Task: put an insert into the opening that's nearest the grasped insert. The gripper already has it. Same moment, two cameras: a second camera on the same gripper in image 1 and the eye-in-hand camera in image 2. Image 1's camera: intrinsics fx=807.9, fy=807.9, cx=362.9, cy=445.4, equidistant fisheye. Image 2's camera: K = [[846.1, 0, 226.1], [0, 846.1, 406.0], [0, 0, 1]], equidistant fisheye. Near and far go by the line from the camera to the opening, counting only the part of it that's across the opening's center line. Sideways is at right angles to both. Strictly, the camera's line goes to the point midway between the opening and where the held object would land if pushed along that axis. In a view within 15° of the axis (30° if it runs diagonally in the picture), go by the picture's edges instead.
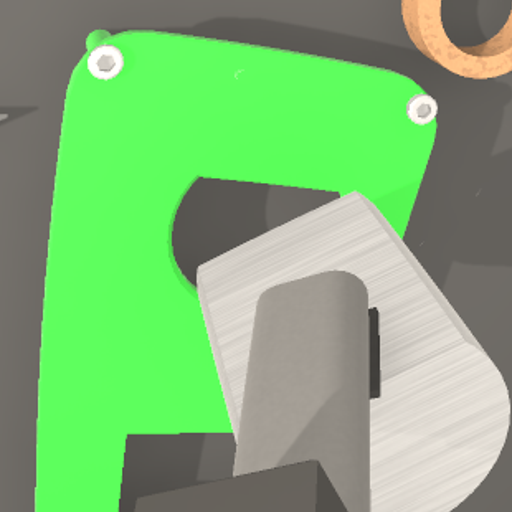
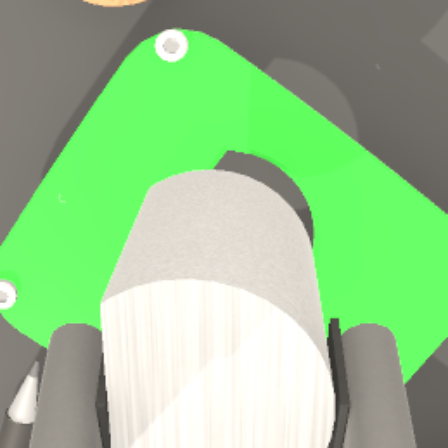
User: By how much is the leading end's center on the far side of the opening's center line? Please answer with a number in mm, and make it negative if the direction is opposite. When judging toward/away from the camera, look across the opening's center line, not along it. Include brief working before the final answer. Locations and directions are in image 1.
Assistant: Image 1: leading end at [298, 274], opening at [262, 233]
Image 2: leading end at [210, 269], opening at [225, 240]
Let g be the gap along the axis, d the offset away from image 1's camera, and s the offset to the right in image 1
s ≈ 1.9 mm
In image 1 it looks 9.0 mm out along the axis: 0.49 g + 0.87 d - 0.01 s = 9.0
In image 2 it looks -2.5 mm across the axis (right is positive): 1.0 d - 0.06 s = -2.5
Solving: g = 22.6 mm, d = -2.4 mm
So: -2.4

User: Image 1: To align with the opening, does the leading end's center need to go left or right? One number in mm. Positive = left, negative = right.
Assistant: 1.9

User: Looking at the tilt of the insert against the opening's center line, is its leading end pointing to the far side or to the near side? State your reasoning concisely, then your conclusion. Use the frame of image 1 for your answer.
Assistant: Leading end at [298, 274]
30 mm back along its center line: [347, 374]
If it were straight, that would be at [360, 375]
The difference has a component of 7.0 px to the near side
At about 5.38 px/mm, that's 7.0 / 5.38 = 1.3 mm
Its back end leans asin(1.3 / 30) = 2° that way, so its leading end points to the far side
So: Far side

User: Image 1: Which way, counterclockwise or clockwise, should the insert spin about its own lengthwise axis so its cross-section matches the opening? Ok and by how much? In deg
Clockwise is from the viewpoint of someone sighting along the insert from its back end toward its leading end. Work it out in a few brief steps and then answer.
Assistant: Across its leading end, its midline runs from [207, 319] to [390, 231]
Matched to the opening, that would run from [198, 264] to [391, 284]
So it's rolled about 36° counterclockwise
So: 36° clockwise

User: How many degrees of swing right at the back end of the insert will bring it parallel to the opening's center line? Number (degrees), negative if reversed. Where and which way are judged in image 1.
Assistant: 3

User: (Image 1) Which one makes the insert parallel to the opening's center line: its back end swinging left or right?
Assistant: Right
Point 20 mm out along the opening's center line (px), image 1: [290, 282]
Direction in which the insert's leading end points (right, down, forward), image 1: [-0.29, -0.63, 0.72]
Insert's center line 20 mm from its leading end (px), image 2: [203, 319]
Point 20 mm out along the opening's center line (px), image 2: [225, 273]
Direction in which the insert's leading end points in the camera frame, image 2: [0.04, -0.52, 0.86]
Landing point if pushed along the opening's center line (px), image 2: [212, 231]
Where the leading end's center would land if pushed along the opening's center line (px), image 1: [265, 219]

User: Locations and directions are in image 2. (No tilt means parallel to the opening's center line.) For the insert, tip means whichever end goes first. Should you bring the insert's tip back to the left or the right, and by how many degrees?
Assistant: The left, 2°

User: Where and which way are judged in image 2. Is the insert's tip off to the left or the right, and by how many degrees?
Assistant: The right, 2°
